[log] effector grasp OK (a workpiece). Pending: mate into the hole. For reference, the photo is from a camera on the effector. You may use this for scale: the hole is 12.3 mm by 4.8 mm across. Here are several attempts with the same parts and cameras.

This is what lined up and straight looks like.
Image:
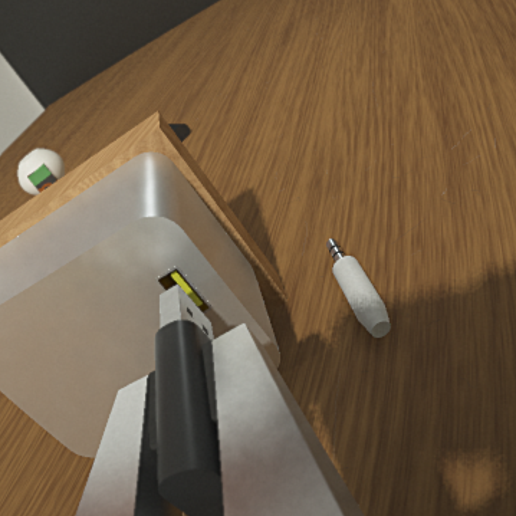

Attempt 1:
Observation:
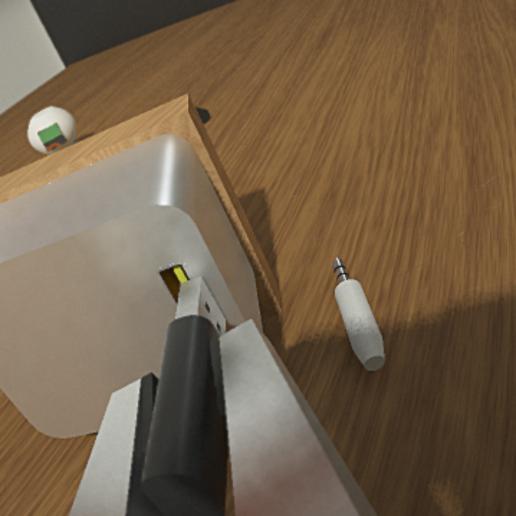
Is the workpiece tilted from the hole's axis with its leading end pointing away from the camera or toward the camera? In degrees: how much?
toward, 1°

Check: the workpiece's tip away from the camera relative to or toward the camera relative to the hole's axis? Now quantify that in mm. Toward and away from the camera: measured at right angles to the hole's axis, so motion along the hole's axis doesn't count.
away, 2.3 mm

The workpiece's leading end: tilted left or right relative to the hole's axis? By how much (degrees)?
right, 3°

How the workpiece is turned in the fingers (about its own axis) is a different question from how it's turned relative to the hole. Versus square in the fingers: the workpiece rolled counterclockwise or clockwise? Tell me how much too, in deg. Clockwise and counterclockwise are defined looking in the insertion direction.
clockwise, 9°

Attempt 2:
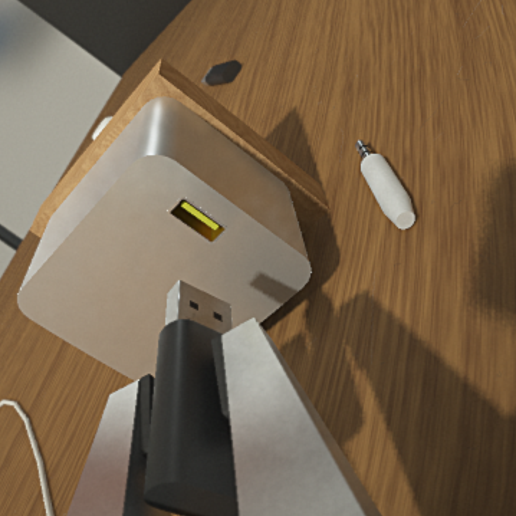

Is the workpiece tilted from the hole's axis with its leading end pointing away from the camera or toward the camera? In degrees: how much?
0°

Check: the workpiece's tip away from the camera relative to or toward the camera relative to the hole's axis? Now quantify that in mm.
away, 5.2 mm

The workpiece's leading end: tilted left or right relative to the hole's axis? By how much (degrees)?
0°

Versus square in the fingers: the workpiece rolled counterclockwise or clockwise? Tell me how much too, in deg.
counterclockwise, 24°

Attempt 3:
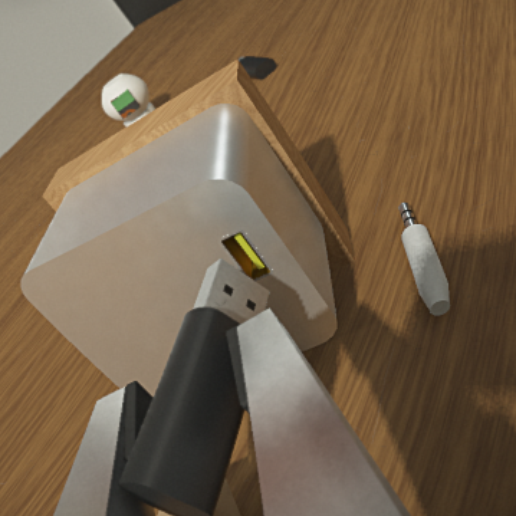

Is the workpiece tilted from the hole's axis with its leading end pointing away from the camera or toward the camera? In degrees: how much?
toward, 8°

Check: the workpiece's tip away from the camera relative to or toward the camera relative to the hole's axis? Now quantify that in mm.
toward, 2.1 mm

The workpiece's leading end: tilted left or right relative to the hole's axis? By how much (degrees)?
right, 10°

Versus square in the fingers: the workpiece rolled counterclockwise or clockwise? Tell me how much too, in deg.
counterclockwise, 21°

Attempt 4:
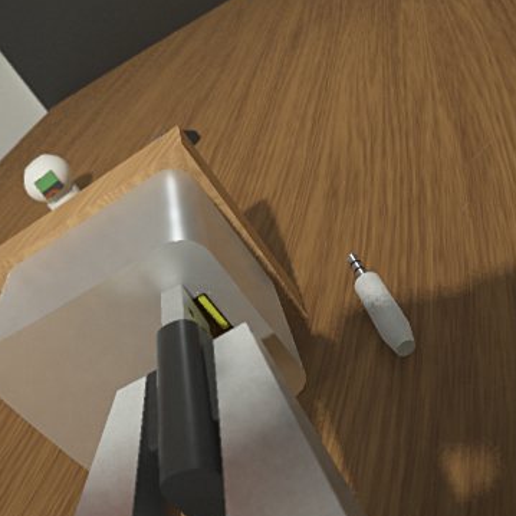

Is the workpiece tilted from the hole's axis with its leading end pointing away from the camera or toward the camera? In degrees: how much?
0°

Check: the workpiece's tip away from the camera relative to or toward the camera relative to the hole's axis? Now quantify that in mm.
toward, 3.1 mm

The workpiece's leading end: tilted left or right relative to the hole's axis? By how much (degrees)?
0°

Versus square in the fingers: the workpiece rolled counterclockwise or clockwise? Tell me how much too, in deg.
clockwise, 5°

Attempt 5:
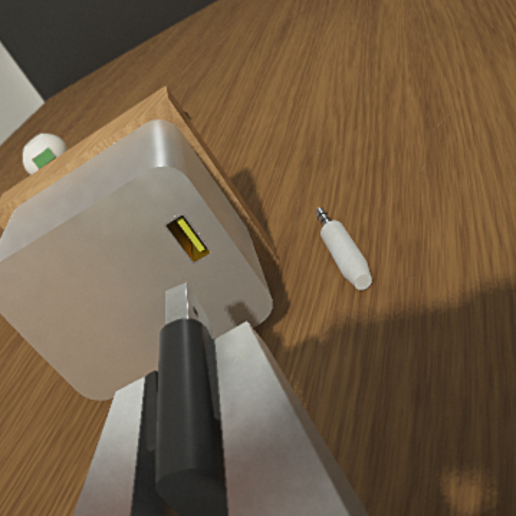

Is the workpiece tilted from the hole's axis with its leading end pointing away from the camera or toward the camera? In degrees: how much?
0°

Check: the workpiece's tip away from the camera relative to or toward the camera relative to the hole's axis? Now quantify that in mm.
away, 2.2 mm

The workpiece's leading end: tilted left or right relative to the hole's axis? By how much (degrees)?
right, 2°

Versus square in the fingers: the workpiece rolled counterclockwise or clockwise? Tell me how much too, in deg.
clockwise, 9°

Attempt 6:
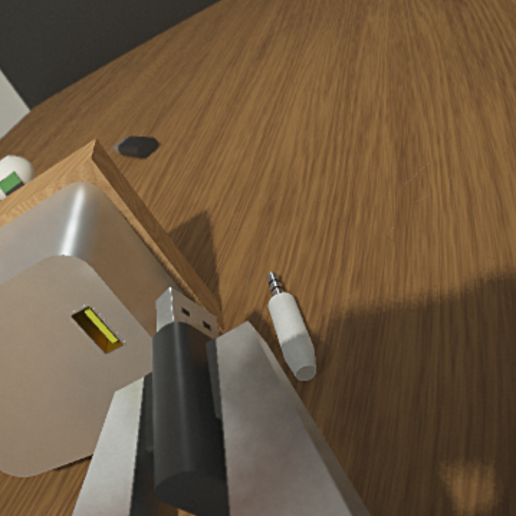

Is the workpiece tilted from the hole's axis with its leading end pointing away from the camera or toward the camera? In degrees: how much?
0°

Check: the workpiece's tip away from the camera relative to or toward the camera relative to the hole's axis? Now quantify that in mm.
toward, 7.0 mm

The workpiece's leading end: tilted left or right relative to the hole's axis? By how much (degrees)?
0°

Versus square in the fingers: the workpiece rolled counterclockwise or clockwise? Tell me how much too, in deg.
counterclockwise, 15°
